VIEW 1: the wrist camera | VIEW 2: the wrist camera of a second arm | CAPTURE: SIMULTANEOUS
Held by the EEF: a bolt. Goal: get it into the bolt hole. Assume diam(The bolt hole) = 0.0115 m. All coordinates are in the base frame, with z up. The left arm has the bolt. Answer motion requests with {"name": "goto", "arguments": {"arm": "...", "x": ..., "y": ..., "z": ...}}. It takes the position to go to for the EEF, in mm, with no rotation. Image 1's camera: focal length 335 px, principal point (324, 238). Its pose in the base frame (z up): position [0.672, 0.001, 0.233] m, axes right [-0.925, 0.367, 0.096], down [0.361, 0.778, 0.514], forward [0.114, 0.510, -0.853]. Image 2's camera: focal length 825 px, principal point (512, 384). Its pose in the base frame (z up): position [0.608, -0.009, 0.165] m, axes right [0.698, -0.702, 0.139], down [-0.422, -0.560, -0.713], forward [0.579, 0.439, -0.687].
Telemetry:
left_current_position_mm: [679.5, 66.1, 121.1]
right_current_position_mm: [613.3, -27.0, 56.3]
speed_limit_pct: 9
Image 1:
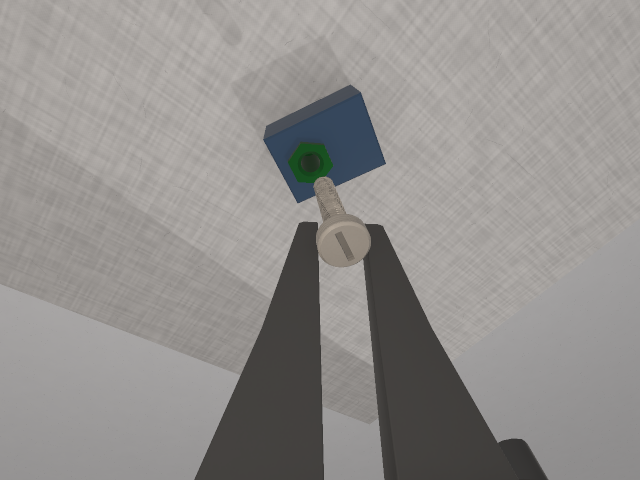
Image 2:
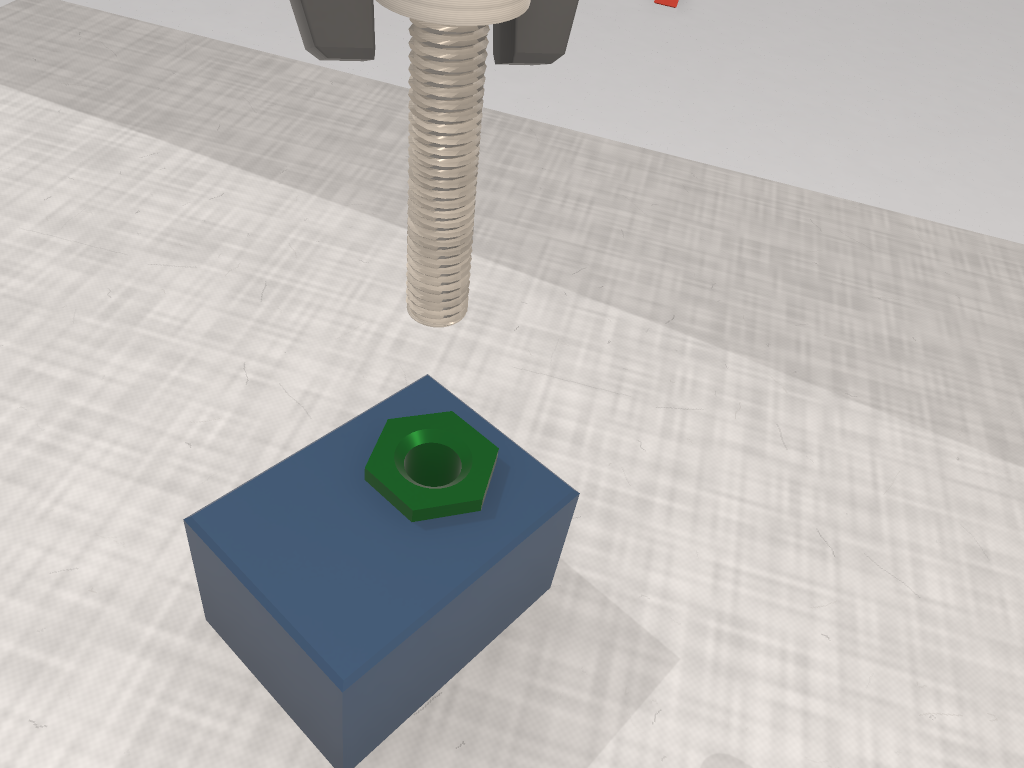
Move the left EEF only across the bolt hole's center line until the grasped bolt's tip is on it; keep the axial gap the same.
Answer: {"name": "goto", "arguments": {"arm": "left", "x": 683.9, "y": 67.4, "z": 121.1}}
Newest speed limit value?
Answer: 9%
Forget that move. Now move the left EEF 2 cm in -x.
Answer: {"name": "goto", "arguments": {"arm": "left", "x": 659.5, "y": 66.1, "z": 121.1}}
